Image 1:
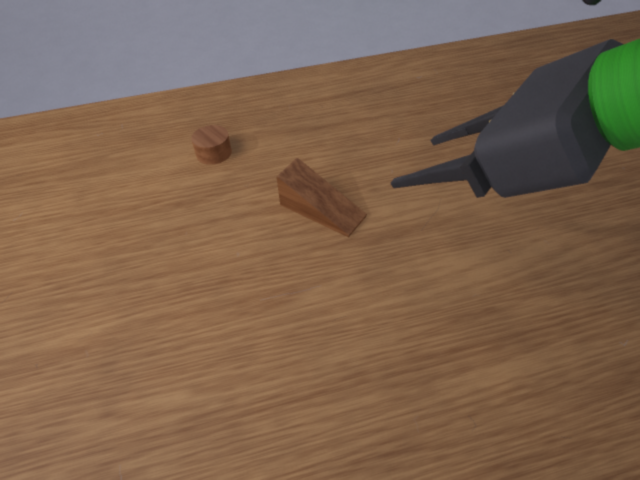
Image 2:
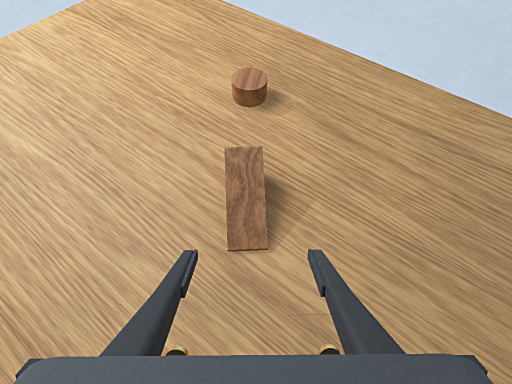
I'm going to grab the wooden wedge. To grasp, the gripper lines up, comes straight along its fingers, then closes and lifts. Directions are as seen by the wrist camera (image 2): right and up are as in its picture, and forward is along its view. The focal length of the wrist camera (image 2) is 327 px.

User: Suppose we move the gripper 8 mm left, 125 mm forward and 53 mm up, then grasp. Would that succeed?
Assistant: Yes.

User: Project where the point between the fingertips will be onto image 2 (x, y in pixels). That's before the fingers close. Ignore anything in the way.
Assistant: [245, 164]

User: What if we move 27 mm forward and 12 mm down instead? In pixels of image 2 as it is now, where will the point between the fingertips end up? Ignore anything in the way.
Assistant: [253, 266]

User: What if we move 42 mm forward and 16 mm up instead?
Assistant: [253, 214]

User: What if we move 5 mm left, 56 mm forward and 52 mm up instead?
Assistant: [245, 157]

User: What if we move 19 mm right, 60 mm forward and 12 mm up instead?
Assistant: [282, 218]

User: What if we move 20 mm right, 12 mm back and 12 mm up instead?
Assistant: [298, 231]

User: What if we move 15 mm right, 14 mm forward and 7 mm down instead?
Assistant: [282, 261]

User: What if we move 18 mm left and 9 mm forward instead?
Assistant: [218, 250]

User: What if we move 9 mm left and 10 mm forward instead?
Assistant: [234, 250]
